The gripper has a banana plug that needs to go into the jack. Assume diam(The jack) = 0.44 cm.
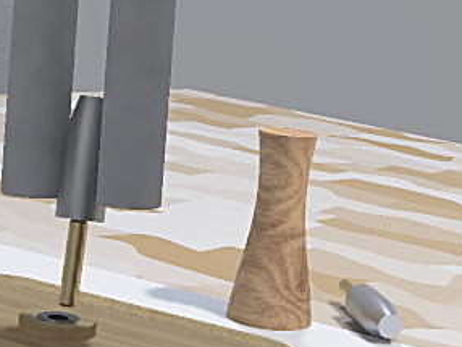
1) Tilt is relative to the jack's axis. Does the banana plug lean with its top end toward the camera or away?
away
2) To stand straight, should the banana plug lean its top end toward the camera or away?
toward
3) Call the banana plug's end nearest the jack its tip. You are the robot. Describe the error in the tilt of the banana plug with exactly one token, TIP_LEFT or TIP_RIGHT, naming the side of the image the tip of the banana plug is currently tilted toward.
TIP_LEFT
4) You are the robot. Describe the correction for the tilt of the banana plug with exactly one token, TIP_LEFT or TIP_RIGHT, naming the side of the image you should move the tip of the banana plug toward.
TIP_RIGHT
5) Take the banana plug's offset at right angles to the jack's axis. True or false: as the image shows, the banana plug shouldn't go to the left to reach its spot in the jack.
False
